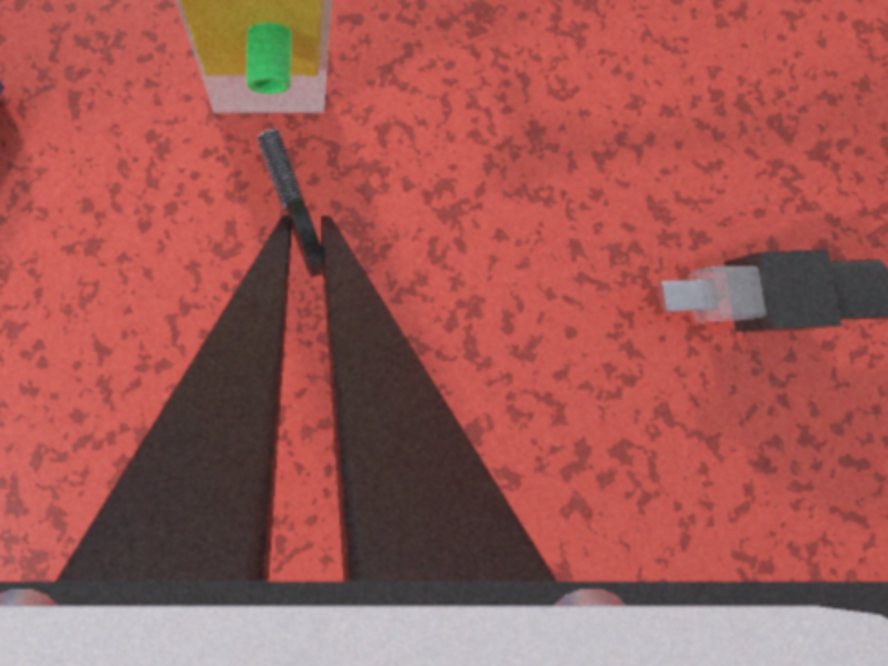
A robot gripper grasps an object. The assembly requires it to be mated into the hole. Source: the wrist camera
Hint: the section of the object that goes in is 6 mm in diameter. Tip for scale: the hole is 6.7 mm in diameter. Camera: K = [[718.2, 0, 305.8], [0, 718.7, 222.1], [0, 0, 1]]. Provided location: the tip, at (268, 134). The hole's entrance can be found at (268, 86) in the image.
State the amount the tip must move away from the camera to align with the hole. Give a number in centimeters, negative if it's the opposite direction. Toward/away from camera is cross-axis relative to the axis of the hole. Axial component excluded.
+0.02
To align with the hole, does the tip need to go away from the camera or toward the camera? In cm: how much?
Away, 0.02 cm
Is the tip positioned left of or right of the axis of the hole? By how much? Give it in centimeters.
0.00 cm
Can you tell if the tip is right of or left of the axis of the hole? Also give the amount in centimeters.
0.00 cm
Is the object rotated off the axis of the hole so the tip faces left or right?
Left
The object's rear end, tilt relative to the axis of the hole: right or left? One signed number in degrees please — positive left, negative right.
-20
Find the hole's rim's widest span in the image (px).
29 px
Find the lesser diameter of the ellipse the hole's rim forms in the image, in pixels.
11 px
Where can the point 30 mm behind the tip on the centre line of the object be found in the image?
(312, 255)
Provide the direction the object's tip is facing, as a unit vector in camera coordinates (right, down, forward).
[-0.34, -0.92, 0.17]
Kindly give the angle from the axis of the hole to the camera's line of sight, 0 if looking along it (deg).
68°
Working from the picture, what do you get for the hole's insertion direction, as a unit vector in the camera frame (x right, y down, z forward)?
[0.00, -0.98, 0.20]
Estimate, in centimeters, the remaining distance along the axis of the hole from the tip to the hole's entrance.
1.17 cm
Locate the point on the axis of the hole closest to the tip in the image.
(267, 134)
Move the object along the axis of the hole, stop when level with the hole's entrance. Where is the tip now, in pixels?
(268, 86)
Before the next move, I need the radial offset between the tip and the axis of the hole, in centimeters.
0.02 cm
